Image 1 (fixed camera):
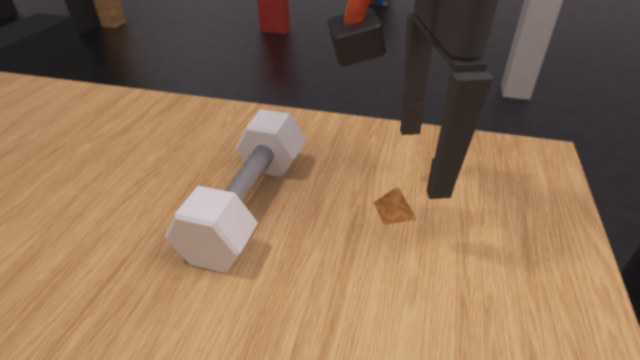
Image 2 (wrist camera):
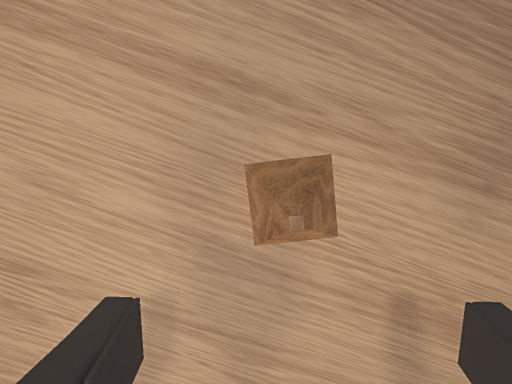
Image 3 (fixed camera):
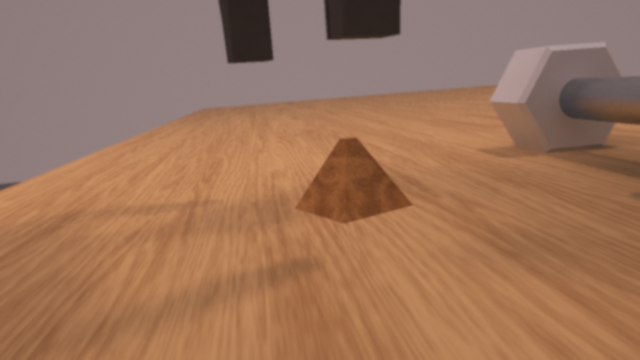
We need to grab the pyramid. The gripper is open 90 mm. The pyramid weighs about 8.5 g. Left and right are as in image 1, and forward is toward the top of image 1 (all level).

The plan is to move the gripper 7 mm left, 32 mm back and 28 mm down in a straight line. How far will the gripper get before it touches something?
All the way
